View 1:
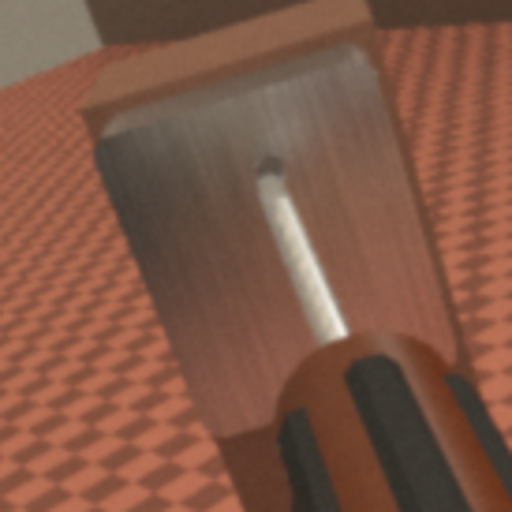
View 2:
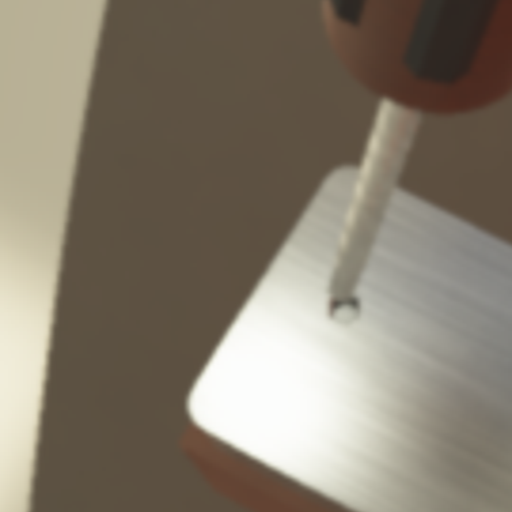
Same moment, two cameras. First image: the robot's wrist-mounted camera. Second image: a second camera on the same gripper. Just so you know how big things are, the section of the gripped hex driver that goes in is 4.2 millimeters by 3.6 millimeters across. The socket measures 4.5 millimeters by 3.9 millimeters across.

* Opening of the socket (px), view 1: [269, 171]
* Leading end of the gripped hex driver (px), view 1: [269, 186]
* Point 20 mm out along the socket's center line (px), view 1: [269, 209]
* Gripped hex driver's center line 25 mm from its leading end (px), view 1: [298, 253]
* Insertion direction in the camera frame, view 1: [-0.11, -0.45, 0.89]
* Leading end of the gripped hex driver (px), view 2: [341, 288]
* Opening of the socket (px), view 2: [344, 308]
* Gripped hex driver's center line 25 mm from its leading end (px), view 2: [366, 212]
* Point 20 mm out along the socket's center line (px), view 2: [337, 258]
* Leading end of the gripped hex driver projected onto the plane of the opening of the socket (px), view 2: [344, 308]
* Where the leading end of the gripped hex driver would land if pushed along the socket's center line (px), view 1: [269, 171]
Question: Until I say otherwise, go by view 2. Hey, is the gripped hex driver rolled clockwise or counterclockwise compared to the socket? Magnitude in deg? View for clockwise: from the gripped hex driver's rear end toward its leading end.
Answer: Hard to tell from this view: somewhere between 34 deg clockwise and 2 deg clockwise. A closer look or another angle would help.
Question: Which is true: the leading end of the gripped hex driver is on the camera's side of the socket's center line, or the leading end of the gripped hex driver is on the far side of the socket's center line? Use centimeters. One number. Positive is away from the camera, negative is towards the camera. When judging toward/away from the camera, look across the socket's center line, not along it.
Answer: 0.00
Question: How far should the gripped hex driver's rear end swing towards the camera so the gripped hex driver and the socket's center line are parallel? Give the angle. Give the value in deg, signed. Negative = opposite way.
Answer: 1
